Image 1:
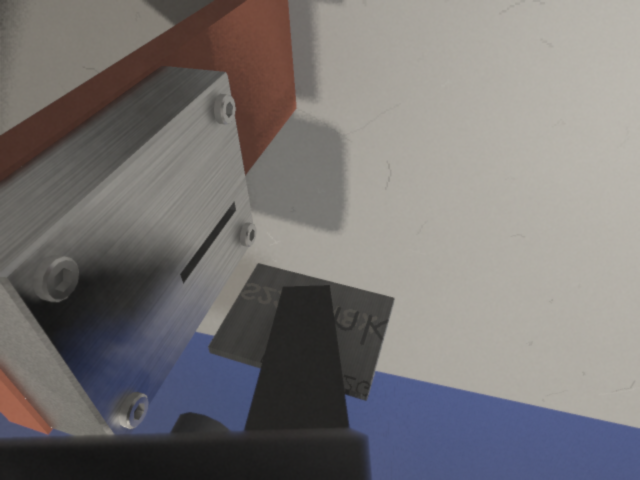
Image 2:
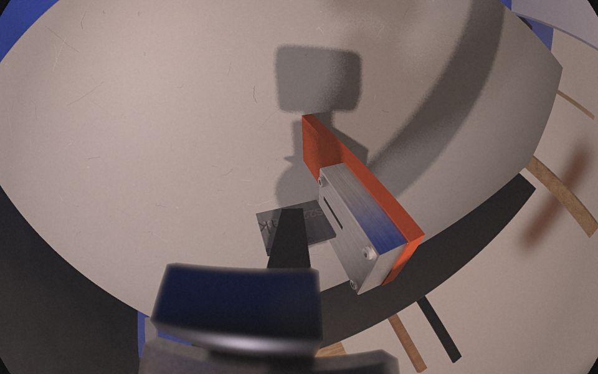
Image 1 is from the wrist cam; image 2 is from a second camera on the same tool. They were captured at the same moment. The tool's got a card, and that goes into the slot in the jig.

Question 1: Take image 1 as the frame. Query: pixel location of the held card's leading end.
(235, 304)

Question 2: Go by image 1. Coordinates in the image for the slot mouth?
(210, 239)

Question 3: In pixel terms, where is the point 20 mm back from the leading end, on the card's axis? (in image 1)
(324, 329)

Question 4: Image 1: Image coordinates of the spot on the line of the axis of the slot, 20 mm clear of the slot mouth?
(297, 256)

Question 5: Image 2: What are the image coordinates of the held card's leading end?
(325, 217)

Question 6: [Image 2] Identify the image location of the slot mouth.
(332, 212)

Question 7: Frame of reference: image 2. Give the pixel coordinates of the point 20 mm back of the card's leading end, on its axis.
(286, 227)

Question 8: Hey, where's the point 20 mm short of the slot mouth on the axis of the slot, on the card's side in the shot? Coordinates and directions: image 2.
(298, 222)

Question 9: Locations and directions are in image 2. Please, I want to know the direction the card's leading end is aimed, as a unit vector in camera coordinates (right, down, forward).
[0.94, -0.20, 0.26]

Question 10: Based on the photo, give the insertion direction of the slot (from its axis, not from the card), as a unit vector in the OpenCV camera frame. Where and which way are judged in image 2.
[0.95, -0.24, 0.22]

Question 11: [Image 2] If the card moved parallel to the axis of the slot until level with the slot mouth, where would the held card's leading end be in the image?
(341, 212)

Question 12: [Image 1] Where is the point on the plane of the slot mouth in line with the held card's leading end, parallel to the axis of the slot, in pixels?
(199, 296)

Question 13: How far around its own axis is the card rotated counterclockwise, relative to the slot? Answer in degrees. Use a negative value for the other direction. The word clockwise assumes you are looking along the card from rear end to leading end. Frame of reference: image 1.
0

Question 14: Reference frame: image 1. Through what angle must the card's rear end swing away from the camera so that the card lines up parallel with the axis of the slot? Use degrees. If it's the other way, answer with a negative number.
-2

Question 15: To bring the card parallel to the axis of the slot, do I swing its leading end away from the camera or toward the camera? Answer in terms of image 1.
away
